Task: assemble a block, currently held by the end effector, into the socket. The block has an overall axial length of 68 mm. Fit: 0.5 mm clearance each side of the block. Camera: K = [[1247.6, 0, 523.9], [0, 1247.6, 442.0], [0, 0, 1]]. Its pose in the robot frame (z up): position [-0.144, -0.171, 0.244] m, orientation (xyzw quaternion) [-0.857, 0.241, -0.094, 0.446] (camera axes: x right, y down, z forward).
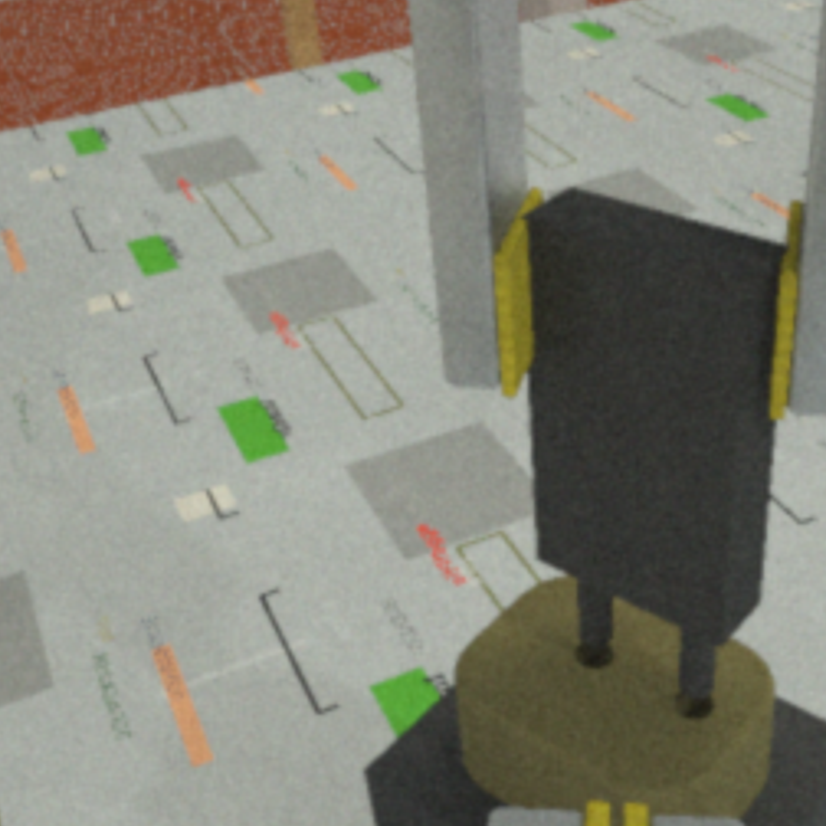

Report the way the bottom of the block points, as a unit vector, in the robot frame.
[-0.01, 0.00, -1.00]
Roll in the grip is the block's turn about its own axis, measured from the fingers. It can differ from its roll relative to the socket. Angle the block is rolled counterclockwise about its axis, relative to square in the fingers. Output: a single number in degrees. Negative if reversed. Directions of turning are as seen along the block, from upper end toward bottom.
-25
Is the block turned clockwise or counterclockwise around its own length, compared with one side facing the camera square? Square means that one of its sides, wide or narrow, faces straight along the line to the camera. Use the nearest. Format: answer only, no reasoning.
Clockwise
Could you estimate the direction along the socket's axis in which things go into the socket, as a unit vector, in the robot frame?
[0.00, 0.00, -1.00]
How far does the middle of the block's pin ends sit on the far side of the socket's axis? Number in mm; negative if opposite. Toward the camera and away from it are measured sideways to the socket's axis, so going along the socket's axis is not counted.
0.4
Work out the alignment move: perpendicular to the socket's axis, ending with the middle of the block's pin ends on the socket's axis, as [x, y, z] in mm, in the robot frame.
[-0.4, -0.2, 0.0]
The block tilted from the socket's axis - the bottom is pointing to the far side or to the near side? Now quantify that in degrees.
0°
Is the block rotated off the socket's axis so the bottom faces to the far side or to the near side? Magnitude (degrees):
0°
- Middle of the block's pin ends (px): (644, 662)
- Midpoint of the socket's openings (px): (642, 678)
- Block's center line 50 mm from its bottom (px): (648, 365)
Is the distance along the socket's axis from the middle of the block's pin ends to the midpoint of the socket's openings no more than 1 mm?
No
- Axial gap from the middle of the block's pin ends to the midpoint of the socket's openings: 2.8 mm
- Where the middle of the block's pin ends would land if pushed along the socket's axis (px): (644, 676)
